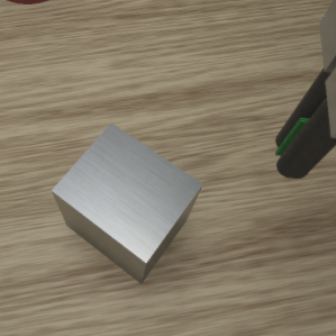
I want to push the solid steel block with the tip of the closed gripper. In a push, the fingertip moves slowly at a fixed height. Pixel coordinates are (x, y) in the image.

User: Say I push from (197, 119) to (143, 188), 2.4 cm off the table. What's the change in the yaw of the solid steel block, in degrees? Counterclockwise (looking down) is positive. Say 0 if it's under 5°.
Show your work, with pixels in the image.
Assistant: In the image, it goes mostly down.
The center of mass is at (127, 207).
The push's line passes through the center of mass.
Pushing down, through the center of mass, slides it with almost no turn.
Answer: 0
